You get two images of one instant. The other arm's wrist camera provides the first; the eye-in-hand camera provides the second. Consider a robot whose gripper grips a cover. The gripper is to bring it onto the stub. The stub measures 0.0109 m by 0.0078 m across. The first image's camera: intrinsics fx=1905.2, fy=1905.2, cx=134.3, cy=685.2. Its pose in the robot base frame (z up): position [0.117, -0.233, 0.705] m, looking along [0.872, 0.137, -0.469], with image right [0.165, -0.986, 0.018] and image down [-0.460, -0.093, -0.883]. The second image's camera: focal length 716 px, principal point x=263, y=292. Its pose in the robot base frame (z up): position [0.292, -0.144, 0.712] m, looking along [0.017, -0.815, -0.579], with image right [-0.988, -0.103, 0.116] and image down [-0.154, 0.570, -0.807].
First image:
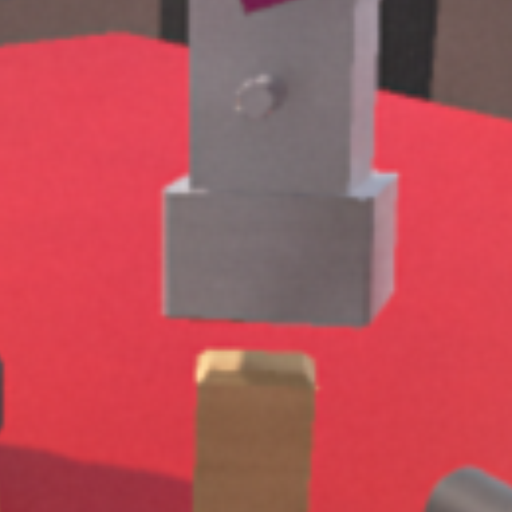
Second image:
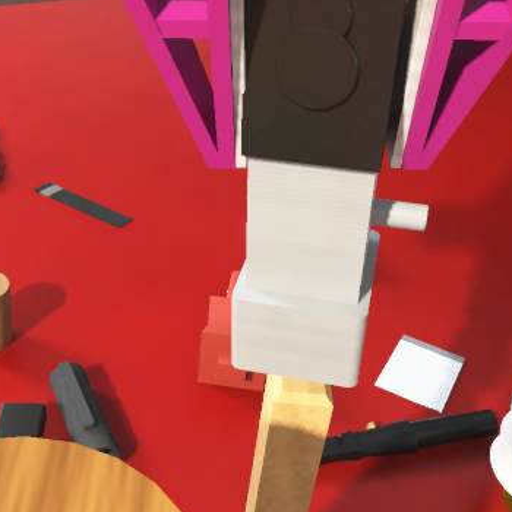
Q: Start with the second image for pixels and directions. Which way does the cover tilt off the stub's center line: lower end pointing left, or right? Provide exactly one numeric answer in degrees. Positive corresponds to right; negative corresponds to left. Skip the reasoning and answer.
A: 5

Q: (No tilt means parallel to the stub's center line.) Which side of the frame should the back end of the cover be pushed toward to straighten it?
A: Right

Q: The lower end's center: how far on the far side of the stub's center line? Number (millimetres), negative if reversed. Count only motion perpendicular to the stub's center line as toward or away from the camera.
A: 1.8

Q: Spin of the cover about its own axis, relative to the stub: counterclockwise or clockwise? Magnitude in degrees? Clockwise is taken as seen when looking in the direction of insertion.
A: 12 degrees clockwise

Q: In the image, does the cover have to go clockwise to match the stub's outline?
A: No.

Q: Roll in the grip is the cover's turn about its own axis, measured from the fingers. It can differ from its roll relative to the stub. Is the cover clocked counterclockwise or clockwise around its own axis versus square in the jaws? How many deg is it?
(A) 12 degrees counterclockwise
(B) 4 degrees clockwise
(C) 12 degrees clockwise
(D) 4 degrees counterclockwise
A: C

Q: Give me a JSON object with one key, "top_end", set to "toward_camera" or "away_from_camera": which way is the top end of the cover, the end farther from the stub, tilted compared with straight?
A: {"top_end": "toward_camera"}

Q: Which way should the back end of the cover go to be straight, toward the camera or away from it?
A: Away from the camera, by 3°.

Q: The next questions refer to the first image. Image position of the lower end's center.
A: x=280, y=306

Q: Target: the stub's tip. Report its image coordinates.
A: x=256, y=360

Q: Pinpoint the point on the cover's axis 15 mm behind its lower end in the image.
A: x=283, y=137

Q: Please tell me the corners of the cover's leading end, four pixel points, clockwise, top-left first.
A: x=160, y=319, x=201, y=285, x=394, y=294, x=368, y=329

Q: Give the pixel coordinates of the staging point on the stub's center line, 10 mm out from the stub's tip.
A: x=262, y=254

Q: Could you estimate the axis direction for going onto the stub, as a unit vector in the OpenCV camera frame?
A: [-0.02, 0.88, 0.47]

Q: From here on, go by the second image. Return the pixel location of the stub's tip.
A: x=302, y=370

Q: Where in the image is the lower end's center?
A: x=304, y=331

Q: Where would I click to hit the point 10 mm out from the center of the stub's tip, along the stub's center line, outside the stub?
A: x=314, y=311

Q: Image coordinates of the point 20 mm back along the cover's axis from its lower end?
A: x=315, y=199

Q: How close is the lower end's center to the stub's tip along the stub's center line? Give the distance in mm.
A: 5.1 mm

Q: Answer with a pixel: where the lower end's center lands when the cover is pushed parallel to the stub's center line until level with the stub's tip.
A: x=299, y=360

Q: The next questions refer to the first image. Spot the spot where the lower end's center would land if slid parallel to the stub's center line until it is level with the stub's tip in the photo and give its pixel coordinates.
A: x=277, y=360
